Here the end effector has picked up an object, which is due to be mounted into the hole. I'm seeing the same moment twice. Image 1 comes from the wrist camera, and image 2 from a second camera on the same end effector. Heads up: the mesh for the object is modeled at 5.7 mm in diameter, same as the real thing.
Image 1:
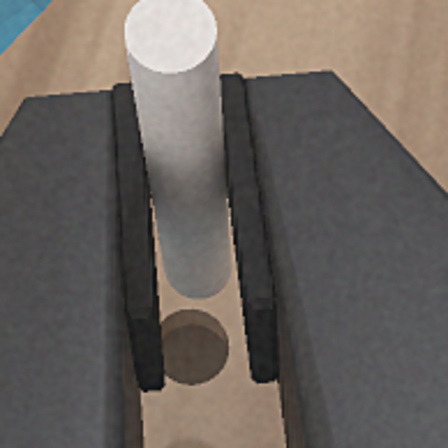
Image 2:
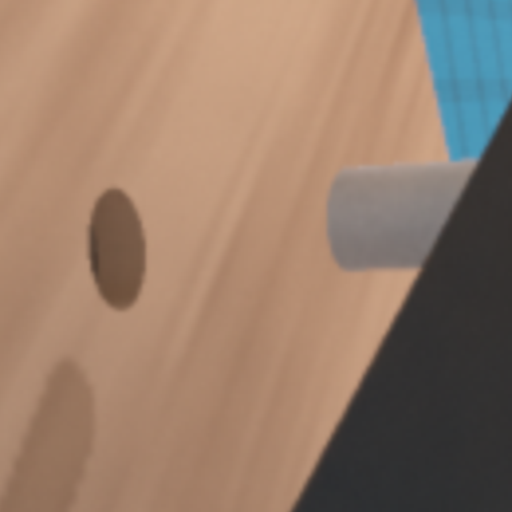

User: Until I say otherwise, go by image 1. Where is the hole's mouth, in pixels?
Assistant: x=190, y=346
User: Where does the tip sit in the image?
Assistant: x=197, y=264
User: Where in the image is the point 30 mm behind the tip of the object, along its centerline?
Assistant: x=178, y=101
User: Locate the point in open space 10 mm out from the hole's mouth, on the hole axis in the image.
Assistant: x=184, y=293
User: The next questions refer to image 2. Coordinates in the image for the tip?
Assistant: x=348, y=218
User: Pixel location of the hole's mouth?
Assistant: x=117, y=248
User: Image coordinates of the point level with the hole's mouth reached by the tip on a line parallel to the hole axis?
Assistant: x=129, y=254
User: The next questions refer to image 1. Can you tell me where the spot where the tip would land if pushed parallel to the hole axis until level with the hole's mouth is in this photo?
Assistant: x=205, y=340
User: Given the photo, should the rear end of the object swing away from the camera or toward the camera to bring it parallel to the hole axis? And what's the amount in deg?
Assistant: Away, 7°
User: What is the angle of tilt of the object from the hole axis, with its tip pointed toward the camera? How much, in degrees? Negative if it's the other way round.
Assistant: -7
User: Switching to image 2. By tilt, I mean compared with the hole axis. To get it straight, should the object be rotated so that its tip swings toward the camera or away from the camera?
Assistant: Toward the camera
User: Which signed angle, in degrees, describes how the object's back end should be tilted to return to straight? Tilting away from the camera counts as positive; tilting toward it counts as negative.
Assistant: +4°
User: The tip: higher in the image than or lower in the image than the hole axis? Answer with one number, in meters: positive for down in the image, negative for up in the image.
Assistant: +0.0005
